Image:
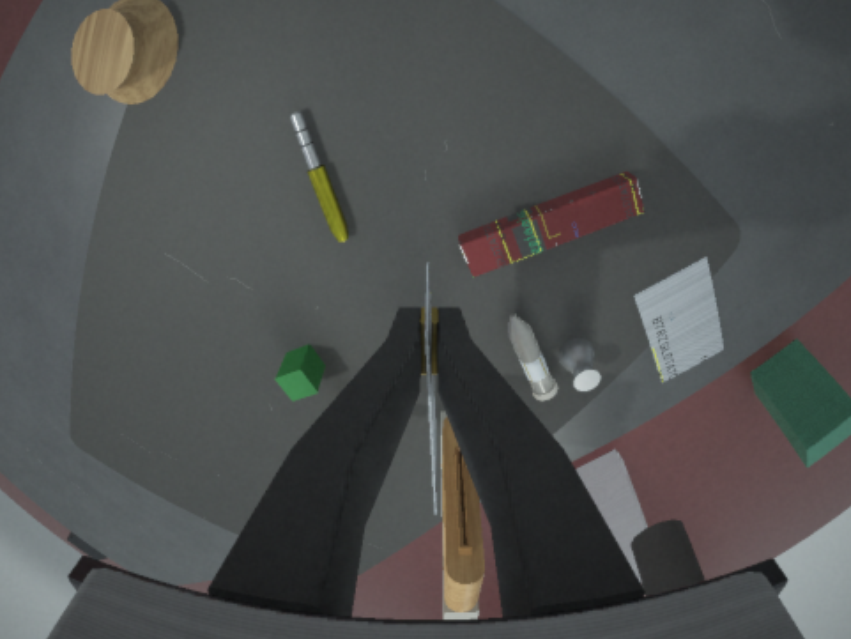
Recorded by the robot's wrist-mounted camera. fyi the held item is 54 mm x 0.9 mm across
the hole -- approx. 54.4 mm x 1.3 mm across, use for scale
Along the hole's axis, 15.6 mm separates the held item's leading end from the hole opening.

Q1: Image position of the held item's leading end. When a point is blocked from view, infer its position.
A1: [435, 466]
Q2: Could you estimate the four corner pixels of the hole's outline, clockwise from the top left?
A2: [458, 451], [461, 451], [467, 541], [463, 541]
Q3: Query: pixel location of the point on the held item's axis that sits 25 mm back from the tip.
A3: [433, 425]
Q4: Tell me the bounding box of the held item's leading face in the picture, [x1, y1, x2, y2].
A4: [434, 428, 436, 511]
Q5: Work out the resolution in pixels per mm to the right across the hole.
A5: 2.2
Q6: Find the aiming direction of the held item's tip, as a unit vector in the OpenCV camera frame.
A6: [0.04, 0.92, 0.38]
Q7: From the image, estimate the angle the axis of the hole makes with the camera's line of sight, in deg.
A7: 34
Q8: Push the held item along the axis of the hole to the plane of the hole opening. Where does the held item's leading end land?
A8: [435, 486]
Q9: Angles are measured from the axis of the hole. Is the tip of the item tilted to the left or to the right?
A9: The tip is tilted to the right.
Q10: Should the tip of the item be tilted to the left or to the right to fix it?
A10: The tip should be tilted to the left.
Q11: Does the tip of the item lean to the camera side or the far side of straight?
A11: It leans to the camera side, by 5°.
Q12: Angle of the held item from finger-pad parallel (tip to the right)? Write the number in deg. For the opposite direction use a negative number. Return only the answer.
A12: 2
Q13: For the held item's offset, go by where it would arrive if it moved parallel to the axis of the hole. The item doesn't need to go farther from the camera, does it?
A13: No, it doesn't.
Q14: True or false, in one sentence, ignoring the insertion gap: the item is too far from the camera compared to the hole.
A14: True, it is too far from the camera.
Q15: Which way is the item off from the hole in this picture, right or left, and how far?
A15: Left, 12.9 mm
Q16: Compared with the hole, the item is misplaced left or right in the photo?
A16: Left
